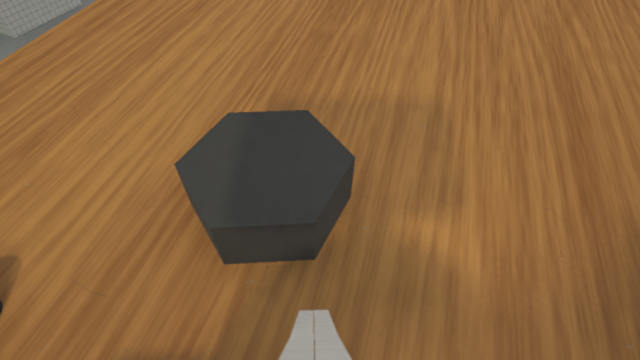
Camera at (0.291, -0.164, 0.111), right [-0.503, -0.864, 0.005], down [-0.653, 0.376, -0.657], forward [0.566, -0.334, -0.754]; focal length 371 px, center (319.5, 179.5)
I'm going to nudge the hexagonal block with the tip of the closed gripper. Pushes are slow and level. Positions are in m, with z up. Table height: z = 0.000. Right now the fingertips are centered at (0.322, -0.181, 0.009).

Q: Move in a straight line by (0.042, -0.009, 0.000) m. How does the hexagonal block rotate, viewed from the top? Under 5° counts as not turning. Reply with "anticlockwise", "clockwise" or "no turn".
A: no turn
